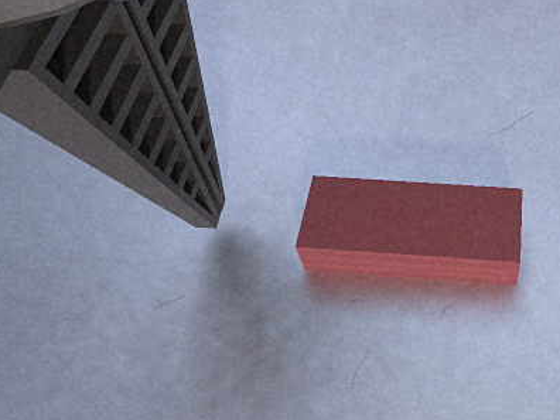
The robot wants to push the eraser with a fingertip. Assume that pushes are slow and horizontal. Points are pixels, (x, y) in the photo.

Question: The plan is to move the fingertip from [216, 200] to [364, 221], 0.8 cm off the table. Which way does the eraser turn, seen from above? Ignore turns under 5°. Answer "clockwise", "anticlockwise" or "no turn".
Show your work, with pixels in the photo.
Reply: In the photo, it goes mostly right.
The center of mass is at [413, 229].
The push's line passes through the center of mass.
Pushing right, through the center of mass, slides it with almost no turn.
Answer: no turn
